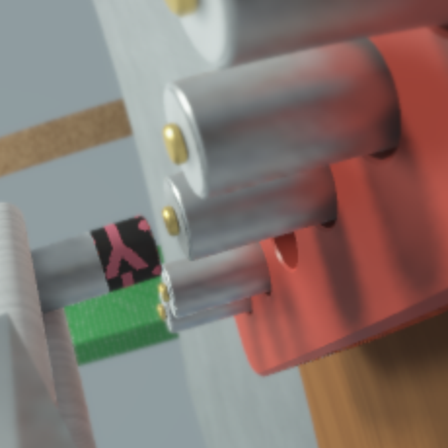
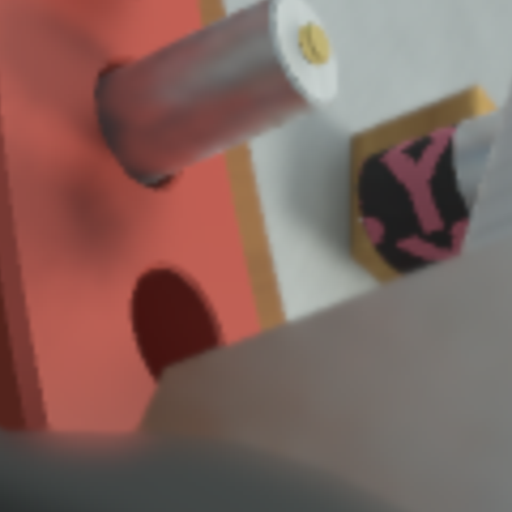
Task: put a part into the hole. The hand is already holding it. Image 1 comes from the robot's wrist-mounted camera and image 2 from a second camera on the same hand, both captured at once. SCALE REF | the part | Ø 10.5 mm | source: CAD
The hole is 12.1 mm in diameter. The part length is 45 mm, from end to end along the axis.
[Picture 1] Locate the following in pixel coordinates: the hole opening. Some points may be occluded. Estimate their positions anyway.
x=280, y=231

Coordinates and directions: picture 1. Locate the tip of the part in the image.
x=152, y=245

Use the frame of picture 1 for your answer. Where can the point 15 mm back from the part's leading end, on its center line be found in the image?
x=65, y=272

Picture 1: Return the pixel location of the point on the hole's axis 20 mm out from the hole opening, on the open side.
x=160, y=266

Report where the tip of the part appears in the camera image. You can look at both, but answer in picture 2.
x=388, y=215

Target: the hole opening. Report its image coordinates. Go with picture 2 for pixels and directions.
x=180, y=334

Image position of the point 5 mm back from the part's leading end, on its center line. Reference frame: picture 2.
x=440, y=198

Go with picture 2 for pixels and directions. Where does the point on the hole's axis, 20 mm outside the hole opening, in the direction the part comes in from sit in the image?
x=375, y=263

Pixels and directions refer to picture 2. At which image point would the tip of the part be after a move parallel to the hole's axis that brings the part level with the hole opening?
x=204, y=285

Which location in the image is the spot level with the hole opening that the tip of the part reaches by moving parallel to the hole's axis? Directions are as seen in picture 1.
x=263, y=212

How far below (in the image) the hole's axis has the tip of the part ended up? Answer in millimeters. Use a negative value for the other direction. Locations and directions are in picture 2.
-3.2

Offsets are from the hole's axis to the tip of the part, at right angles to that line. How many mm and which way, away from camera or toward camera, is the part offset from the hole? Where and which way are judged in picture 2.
6.2 mm away from the camera.

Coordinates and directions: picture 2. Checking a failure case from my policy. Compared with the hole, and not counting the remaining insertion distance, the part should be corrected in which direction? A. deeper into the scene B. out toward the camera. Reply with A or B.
B

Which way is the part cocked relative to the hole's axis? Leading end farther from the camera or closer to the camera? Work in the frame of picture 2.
Farther
